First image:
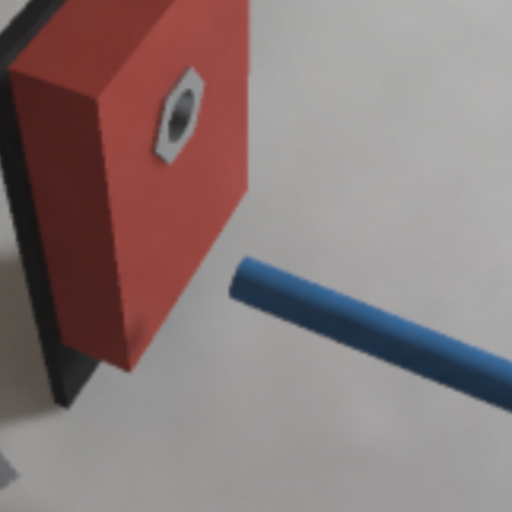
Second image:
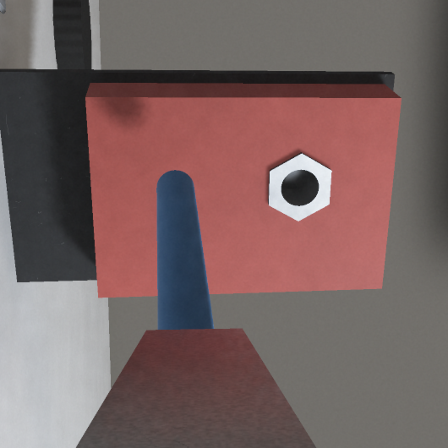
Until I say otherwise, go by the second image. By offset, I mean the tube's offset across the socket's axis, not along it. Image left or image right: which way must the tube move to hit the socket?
Image right
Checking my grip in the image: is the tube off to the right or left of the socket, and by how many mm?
Left, 33 mm
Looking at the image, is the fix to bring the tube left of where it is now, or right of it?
The fix is to bring it right.
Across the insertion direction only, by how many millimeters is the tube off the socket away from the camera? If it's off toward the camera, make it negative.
-16 mm
